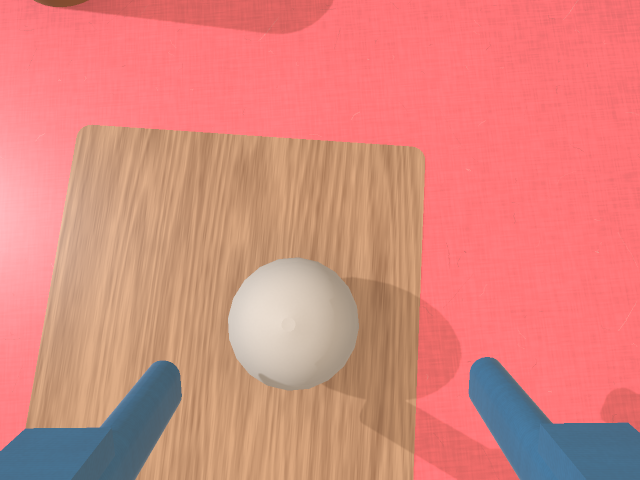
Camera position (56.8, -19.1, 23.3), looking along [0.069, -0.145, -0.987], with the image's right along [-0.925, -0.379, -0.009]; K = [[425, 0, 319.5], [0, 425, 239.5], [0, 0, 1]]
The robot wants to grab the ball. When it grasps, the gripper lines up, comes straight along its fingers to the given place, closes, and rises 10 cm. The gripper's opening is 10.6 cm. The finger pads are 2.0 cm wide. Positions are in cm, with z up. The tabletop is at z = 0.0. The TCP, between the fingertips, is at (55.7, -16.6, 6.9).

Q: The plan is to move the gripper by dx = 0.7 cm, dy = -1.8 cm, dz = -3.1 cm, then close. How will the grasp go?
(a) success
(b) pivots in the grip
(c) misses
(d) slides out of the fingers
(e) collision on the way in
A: a

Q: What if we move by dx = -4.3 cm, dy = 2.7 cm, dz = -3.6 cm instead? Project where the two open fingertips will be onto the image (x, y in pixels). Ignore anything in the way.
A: (270, 466) and (512, 464)

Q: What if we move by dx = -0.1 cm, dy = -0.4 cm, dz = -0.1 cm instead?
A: (188, 372) and (472, 369)

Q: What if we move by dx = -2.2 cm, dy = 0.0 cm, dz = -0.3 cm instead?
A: (238, 405) and (521, 402)

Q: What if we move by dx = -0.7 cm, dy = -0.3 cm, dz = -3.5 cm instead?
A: (224, 369) and (458, 366)

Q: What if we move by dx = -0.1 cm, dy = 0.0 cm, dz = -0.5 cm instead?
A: (189, 382) and (466, 379)

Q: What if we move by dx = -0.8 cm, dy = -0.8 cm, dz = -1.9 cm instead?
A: (222, 363) and (476, 360)

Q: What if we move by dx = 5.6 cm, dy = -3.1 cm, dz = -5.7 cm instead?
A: (147, 265) and (349, 262)

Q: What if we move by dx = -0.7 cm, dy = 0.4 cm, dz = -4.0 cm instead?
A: (220, 383) and (450, 381)
